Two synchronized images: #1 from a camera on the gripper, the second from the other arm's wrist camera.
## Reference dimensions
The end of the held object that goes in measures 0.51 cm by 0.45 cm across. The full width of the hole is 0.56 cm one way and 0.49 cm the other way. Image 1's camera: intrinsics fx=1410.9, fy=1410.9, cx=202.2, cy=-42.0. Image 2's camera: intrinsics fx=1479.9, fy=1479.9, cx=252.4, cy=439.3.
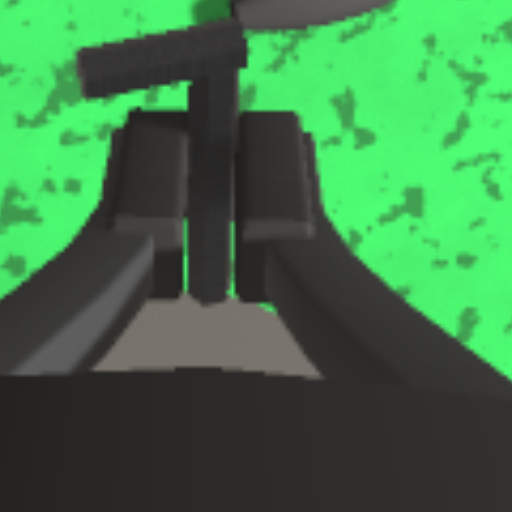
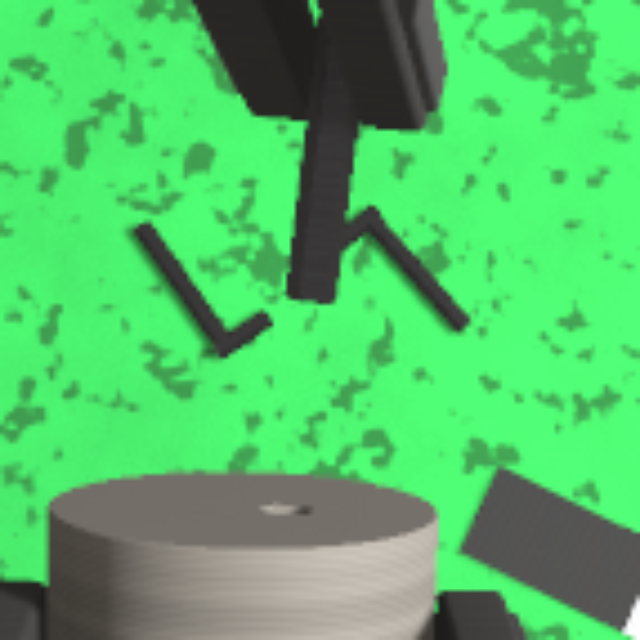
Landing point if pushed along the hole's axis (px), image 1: (222, 387)
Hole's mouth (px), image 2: (288, 509)
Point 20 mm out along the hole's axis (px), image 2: (293, 304)
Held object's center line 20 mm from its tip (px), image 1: (212, 170)
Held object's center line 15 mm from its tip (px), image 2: (329, 148)
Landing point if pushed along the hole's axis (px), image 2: (305, 500)
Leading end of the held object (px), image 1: (209, 289)
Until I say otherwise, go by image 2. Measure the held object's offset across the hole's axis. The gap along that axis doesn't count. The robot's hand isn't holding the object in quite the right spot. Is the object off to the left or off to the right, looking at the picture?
It's off to the right.
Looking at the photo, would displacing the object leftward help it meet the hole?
Yes
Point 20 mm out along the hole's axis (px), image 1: (206, 331)
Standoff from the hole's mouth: 20.1 mm
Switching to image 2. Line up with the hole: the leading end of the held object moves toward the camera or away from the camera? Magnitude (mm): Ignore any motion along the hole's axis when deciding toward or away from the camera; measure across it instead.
Toward, 5.1 mm
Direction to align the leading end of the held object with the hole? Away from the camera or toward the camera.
Toward
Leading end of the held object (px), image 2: (310, 301)
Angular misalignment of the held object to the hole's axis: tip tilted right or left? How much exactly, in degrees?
Left, 6 deg
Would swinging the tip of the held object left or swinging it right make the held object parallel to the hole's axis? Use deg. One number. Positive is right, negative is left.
6
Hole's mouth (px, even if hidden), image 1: (220, 428)
